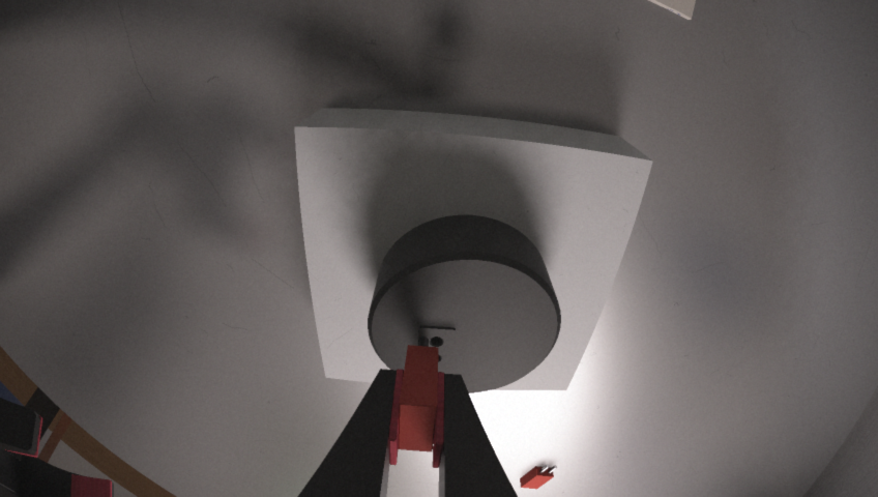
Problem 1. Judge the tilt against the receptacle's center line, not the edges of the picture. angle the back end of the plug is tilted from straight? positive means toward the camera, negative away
+13°

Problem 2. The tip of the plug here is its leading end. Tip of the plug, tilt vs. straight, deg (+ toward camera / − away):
-13°

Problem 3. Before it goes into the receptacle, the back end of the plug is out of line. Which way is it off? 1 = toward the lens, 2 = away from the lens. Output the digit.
1

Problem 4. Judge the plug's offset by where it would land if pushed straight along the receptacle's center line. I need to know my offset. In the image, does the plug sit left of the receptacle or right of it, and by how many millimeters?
Left of it, 4.0 mm

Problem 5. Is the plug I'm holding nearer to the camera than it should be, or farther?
It's nearer than it should be.
